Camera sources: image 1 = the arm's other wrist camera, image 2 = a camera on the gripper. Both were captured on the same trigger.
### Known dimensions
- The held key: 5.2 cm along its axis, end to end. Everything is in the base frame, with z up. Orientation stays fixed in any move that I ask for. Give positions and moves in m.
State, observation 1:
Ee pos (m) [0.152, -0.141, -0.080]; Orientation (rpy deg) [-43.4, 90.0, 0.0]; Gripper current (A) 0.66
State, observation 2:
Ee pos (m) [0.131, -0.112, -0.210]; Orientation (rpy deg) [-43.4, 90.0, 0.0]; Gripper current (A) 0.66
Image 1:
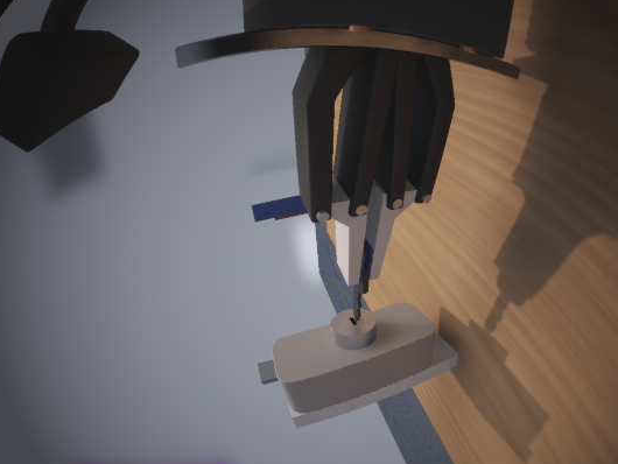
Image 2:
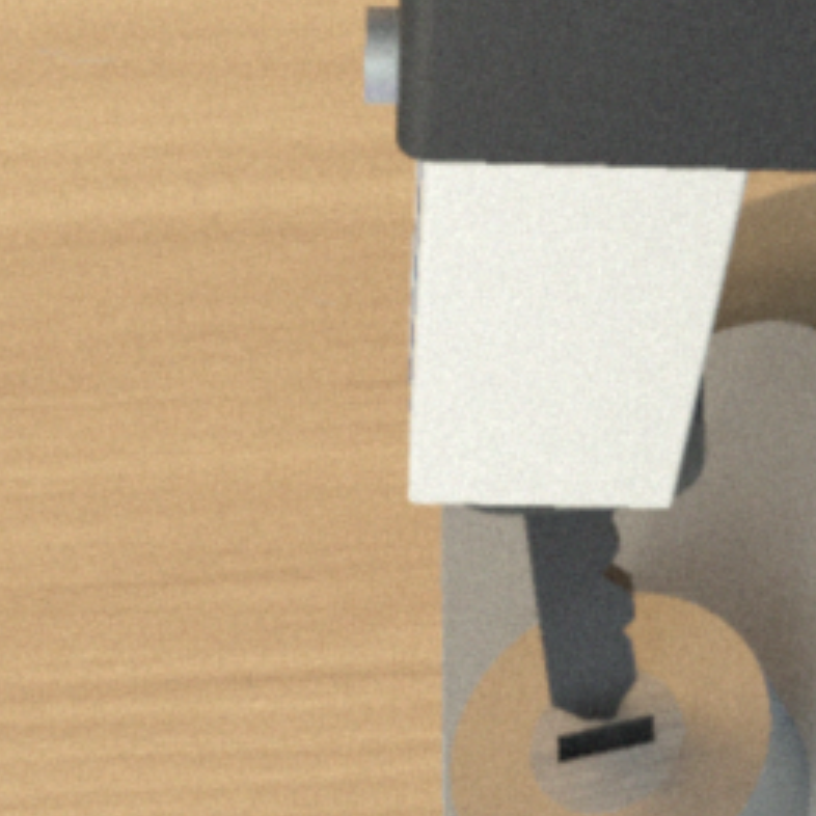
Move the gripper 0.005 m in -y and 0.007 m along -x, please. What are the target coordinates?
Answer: [0.124, -0.117, -0.210]
